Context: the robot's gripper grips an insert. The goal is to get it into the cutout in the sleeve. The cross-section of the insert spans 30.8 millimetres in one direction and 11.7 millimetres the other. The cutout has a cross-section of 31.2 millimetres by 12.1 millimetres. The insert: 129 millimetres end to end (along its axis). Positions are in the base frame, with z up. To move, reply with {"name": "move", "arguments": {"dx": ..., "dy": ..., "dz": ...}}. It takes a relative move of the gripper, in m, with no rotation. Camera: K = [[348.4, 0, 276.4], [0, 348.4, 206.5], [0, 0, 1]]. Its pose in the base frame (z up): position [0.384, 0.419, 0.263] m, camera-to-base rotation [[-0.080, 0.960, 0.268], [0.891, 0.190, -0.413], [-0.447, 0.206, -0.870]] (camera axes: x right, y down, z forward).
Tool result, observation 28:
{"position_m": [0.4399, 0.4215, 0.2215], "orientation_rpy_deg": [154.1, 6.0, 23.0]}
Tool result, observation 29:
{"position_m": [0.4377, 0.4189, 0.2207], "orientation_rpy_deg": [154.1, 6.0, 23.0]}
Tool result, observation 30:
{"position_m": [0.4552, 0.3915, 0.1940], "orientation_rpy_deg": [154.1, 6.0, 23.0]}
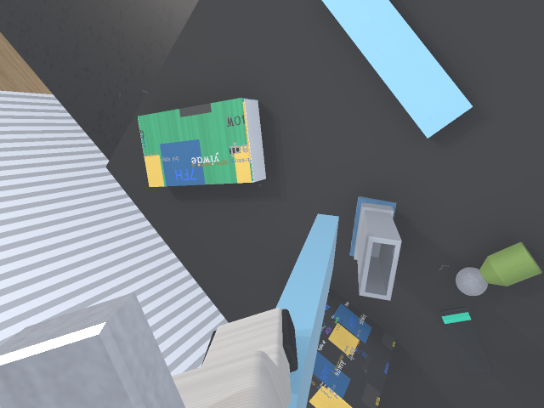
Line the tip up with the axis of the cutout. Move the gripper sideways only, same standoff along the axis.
{"name": "move", "arguments": {"dx": 0.0130, "dy": 0.0309, "dz": -0.0083}}
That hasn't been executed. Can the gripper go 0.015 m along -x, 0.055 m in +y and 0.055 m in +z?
{"name": "move", "arguments": {"dx": -0.0150, "dy": 0.0550, "dz": 0.0550}}
